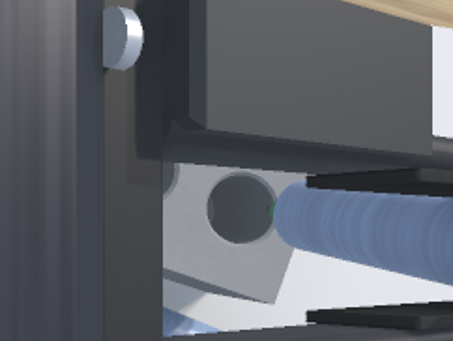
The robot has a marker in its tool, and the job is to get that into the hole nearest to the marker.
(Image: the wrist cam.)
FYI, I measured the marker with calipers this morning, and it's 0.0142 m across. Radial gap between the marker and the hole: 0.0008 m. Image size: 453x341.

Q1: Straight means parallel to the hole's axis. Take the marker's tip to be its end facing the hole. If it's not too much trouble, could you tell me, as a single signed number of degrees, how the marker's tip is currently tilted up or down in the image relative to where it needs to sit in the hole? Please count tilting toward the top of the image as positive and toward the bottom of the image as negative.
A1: +4°
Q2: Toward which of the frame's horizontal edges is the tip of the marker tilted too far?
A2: Toward the top edge
